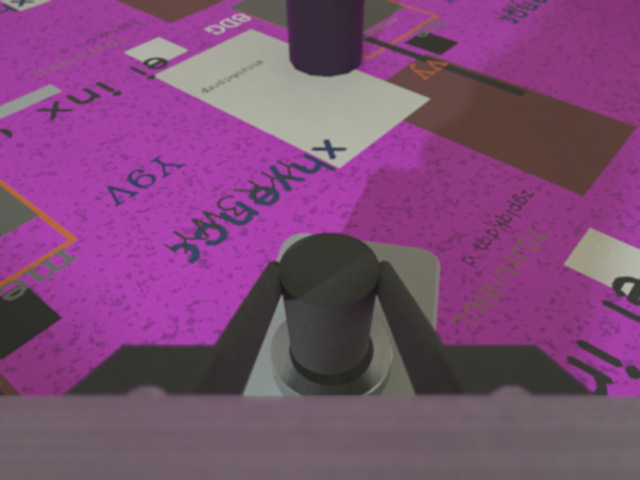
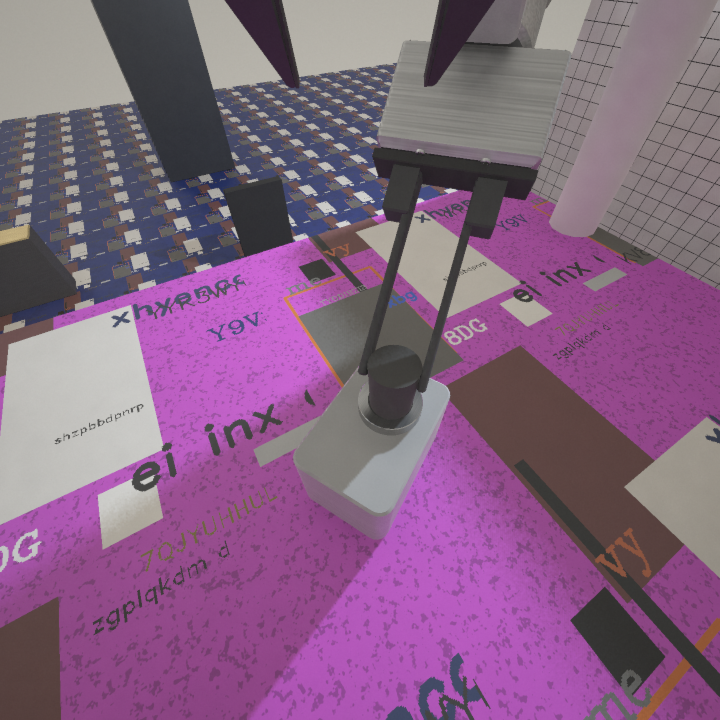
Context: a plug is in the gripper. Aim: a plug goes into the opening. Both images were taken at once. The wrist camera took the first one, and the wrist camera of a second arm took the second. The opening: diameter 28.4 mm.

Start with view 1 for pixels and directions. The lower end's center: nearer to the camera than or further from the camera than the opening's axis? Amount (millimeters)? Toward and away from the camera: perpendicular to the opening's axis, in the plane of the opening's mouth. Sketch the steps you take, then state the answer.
View 1: lower end at (329, 340), opening at (331, 348)
View 2: lower end at (390, 400), opening at (390, 399)
Let g be the gap along the axis, d the offset away from view 1's camera, and s the offset to the right in view 1
s ≈ -0.7 mm
In view 1 it looks 2.5 mm out along the axis: 0.57 g + 0.82 d = 2.5
In view 2 it looks -0.5 mm out along the axis: 0.53 g - 0.83 d + 0.18 s = -0.5
Solving: g = 1.9 mm, d = 1.7 mm
=> 1.7 mm further
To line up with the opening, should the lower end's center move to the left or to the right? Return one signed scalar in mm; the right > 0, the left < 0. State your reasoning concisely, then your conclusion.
Lower end at (329, 340), opening at (331, 348)
Gap along the axis ≈ 1.9 mm
Pushed straight in, it lands at (329, 344)
Its miss has a component of 2.2 px to the left
Scale that way ≈ 2.99 px/mm
Offset = 2.2 / 2.99 = 0.7 mm
=> 0.7
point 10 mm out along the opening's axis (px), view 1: (331, 330)
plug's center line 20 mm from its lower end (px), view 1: (329, 302)
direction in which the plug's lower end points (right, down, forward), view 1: [0.00, 0.71, 0.70]
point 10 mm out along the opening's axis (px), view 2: (391, 391)
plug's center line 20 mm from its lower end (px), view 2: (392, 382)
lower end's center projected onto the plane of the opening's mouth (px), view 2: (390, 402)
